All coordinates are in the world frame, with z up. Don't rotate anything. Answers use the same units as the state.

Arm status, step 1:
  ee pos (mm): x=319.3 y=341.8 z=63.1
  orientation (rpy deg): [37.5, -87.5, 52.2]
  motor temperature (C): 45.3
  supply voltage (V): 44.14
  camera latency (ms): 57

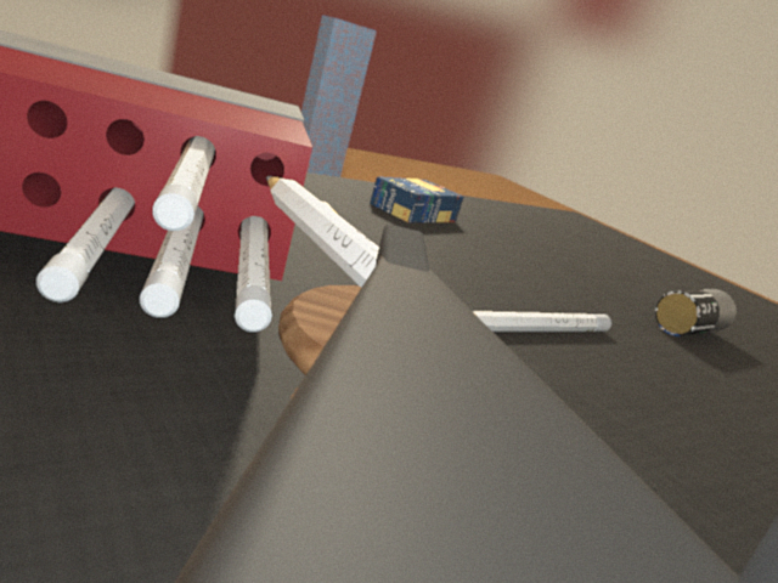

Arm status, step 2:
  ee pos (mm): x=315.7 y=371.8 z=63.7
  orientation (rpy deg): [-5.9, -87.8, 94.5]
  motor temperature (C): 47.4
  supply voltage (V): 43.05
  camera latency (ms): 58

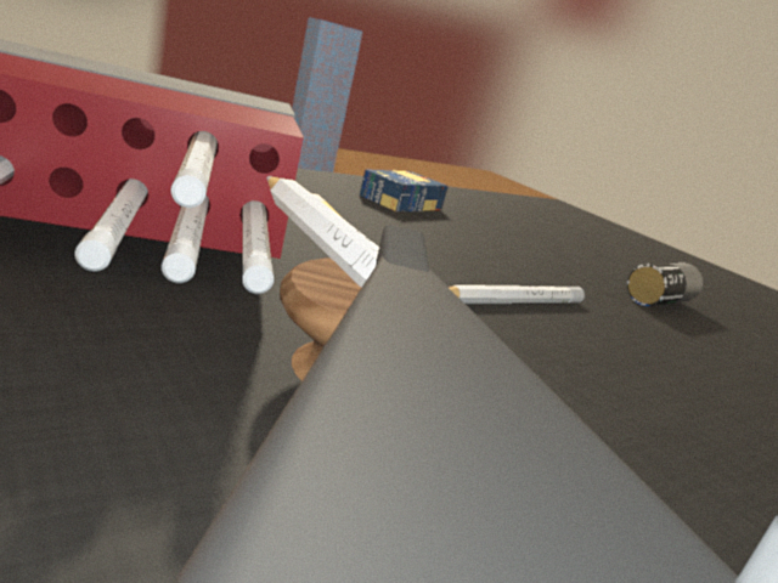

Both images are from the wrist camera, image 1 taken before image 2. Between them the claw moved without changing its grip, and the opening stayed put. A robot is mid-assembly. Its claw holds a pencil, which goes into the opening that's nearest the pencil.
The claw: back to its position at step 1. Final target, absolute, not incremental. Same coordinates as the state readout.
x=319.3 y=341.8 z=63.1

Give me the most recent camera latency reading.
58 ms

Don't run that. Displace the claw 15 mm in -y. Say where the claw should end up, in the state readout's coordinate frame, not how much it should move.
x=315.7 y=356.8 z=63.7
